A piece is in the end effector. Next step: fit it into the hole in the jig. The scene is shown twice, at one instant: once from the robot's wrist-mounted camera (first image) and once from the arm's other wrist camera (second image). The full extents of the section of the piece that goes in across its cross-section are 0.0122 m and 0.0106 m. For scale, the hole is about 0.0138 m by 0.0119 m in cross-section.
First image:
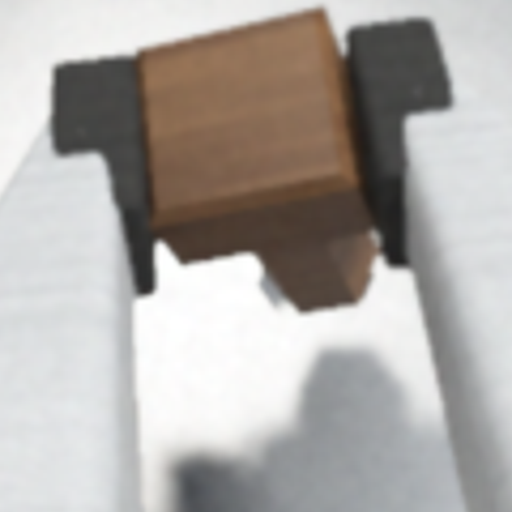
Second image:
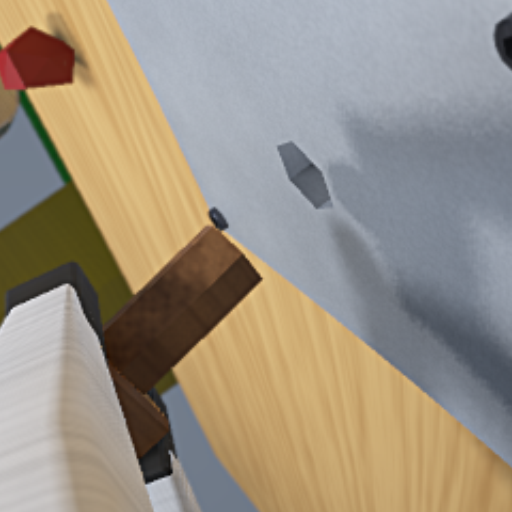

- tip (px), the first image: (321, 261)
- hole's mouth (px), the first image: (315, 280)
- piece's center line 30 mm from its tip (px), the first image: (249, 133)
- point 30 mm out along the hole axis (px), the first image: (308, 160)
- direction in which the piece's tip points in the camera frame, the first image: [0.31, 0.53, 0.79]
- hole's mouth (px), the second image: (304, 176)
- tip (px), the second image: (234, 251)
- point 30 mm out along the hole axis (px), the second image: (149, 287)
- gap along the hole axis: 0.017 m
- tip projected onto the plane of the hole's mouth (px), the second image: (324, 185)
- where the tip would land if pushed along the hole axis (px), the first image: (324, 324)
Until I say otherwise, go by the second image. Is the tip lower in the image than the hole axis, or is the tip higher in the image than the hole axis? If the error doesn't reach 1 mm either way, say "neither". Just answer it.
lower
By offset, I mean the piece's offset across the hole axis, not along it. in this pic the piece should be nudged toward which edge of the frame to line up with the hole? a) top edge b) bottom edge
a
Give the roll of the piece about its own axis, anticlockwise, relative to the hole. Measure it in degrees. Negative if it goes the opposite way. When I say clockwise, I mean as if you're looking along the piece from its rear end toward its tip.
2
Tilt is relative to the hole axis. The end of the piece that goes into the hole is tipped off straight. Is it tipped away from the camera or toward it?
toward
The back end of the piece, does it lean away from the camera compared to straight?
Yes
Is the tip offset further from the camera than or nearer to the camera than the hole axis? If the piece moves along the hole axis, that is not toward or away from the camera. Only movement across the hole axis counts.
nearer
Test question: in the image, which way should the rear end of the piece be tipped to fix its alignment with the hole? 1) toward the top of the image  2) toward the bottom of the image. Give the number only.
1
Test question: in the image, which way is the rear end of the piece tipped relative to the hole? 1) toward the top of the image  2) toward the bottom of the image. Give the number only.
2
